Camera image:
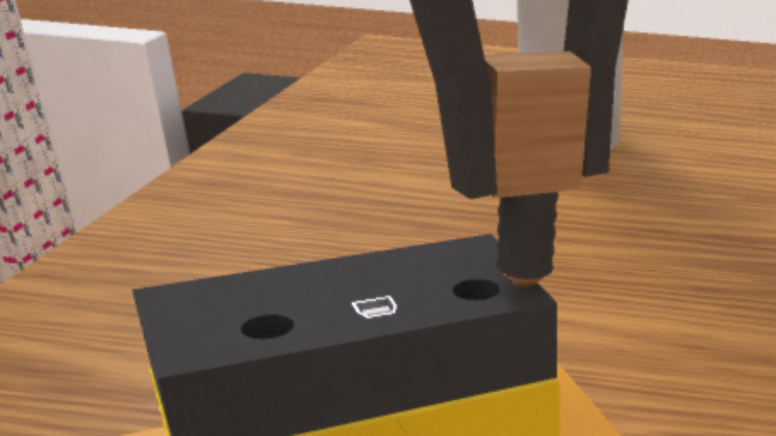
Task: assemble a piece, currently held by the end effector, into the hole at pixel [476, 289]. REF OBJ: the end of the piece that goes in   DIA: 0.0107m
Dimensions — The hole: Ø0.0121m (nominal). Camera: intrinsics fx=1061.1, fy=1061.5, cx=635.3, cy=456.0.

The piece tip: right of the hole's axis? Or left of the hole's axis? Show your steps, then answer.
Tip at (523, 284), hole at (476, 289)
Gap along the axis ≈ 0.3 mm
Pushed straight in, it lands at (523, 285)
Its miss has a component of 47.6 px right
Scale that way ≈ 3.94 px/mm
Offset = 47.6 / 3.94 = 12.1 mm
Answer: right

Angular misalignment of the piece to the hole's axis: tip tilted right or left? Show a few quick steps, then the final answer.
Tip at (523, 284)
50 mm back along its center line: (533, 89)
If it were straight, that would be at (520, 86)
The difference has a component of 12.8 px right
At about 4.38 px/mm, that's 12.8 / 4.38 = 2.9 mm
Its tail end leans asin(2.9 / 50) = 3° that way, so its tip points left
Answer: left

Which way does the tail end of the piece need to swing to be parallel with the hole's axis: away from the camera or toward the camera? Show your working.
Tip at (523, 284)
50 mm back along its center line: (533, 89)
If it were straight, that would be at (520, 86)
The difference has a component of 2.4 px toward the camera
At about 1.29 px/mm, that's 2.4 / 1.29 = 1.9 mm
Its tail end leans asin(1.9 / 50) = 2° that way, so its tip points away from the camera
Answer: away

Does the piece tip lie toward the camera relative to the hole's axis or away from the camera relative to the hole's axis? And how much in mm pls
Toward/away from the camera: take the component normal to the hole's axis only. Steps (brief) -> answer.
Tip at (523, 284), hole at (476, 289)
Gap along the axis ≈ 0.3 mm
Pushed straight in, it lands at (523, 285)
Its miss has a component of 3.8 px away from the camera
Scale that way ≈ 1.75 px/mm
Offset = 3.8 / 1.75 = 2.2 mm
Answer: 2.2 mm away
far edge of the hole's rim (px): (476, 279)
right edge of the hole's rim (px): (500, 289)
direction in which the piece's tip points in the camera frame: [-0.11, 0.80, 0.60]
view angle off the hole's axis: 64 deg
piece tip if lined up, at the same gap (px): (476, 288)
